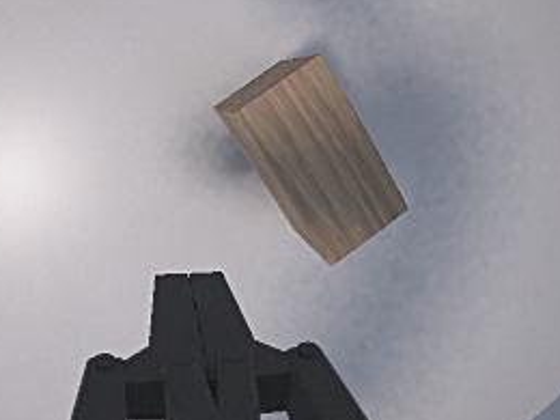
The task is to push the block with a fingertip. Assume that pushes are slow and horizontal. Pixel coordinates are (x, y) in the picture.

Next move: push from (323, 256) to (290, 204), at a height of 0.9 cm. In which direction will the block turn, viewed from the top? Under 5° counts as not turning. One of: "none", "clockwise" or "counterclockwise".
clockwise
